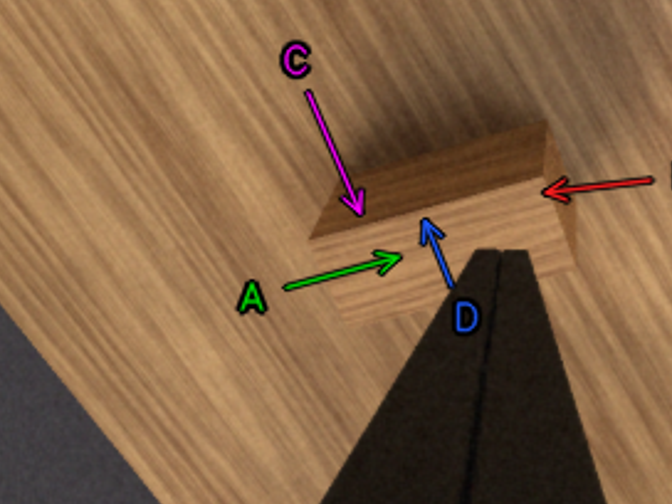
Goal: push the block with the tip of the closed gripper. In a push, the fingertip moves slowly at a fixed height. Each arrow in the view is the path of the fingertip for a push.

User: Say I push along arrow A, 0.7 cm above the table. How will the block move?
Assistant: It slides, and turns counterclockwise by about 10° (seen from above).
